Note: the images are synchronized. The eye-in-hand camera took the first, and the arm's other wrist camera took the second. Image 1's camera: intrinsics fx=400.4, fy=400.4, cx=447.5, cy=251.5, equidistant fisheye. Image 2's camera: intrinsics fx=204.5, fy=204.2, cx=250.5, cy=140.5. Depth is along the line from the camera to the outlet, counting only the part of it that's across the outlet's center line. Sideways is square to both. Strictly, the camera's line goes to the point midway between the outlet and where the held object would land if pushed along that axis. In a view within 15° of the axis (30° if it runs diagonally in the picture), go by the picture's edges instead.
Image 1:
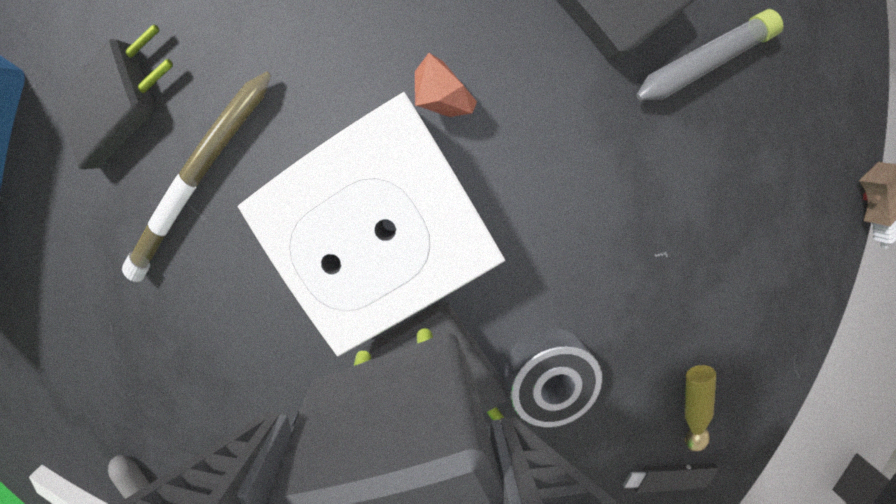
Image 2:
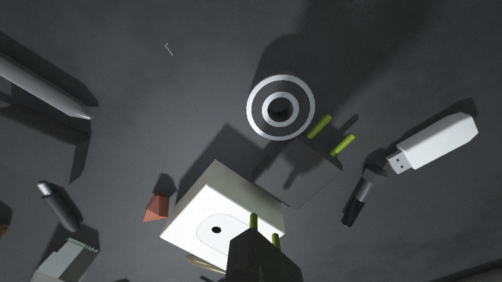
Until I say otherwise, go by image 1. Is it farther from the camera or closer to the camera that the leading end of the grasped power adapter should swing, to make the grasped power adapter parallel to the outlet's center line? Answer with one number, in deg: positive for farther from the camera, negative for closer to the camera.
+1
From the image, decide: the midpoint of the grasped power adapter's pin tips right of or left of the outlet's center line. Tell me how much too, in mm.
20.6 mm right
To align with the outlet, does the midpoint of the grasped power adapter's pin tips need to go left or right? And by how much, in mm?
20.6 mm left
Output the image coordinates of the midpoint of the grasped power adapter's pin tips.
[393, 346]
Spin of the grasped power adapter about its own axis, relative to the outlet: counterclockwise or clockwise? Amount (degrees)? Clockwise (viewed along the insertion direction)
10 degrees clockwise
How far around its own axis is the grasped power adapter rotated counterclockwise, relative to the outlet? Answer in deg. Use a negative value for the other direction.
-10
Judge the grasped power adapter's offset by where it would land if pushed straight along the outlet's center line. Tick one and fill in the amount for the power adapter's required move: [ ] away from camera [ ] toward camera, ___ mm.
Toward camera, 20.4 mm
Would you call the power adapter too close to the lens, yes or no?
No
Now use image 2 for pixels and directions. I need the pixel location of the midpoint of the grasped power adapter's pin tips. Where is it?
[264, 225]
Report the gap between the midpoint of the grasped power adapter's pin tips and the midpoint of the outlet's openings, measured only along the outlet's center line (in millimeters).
7.0
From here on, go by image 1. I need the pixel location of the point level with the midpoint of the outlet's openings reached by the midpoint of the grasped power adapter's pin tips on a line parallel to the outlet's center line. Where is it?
[396, 336]
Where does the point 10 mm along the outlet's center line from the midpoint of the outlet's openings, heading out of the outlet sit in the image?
[350, 255]
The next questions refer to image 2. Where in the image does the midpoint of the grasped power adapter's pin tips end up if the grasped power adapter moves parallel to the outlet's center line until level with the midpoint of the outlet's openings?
[264, 215]
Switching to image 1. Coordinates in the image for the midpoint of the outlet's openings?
[357, 247]
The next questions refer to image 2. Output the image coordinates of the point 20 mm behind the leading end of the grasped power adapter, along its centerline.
[266, 257]
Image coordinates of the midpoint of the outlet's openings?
[228, 236]
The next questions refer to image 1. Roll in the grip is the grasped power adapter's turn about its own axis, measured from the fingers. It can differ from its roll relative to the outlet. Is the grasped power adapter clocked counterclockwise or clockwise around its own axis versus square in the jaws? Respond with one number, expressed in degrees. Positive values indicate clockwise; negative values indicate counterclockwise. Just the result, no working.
-21
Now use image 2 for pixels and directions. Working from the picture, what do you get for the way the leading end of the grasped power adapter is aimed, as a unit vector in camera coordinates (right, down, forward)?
[0.01, -0.39, 0.92]
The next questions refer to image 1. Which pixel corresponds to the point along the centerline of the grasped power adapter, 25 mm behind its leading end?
[389, 395]
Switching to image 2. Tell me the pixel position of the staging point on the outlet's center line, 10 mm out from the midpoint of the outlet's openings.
[226, 251]
